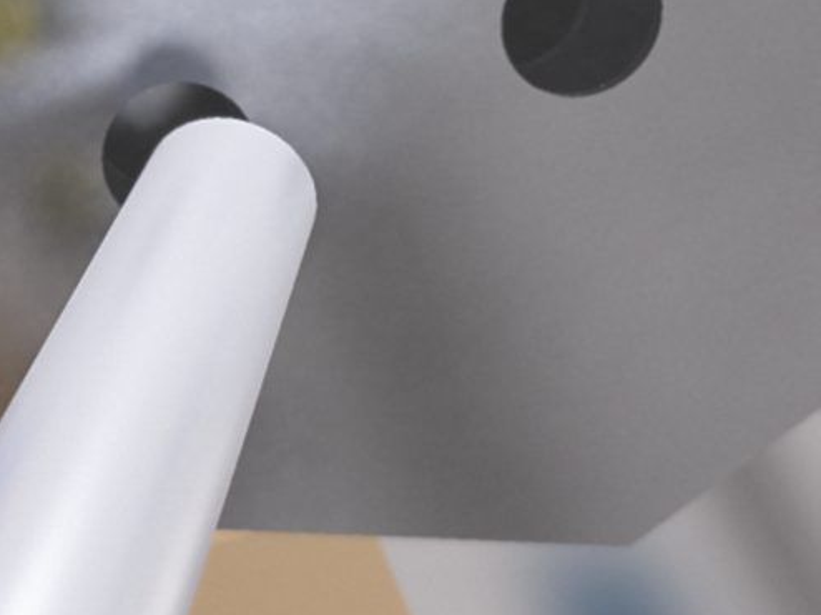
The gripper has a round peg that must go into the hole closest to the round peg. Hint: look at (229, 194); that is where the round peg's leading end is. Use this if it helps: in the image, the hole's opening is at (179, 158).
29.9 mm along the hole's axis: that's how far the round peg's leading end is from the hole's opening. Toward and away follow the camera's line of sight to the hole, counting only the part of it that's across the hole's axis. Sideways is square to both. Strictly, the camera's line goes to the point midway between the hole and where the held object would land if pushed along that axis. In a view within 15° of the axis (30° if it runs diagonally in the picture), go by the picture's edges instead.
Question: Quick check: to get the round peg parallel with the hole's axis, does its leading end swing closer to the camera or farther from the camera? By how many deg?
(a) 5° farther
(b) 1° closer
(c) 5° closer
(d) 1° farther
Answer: a
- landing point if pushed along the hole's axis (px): (196, 136)
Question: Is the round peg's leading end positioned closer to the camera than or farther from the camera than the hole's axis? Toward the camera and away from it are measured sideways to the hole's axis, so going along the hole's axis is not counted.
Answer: closer
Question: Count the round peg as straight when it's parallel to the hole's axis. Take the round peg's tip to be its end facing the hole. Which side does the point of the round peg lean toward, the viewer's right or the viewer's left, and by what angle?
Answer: The viewer's right, 26°
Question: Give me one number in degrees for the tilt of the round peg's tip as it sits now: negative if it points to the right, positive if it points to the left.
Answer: -26°
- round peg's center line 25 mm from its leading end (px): (175, 315)
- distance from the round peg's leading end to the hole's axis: 4 mm
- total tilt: 27°
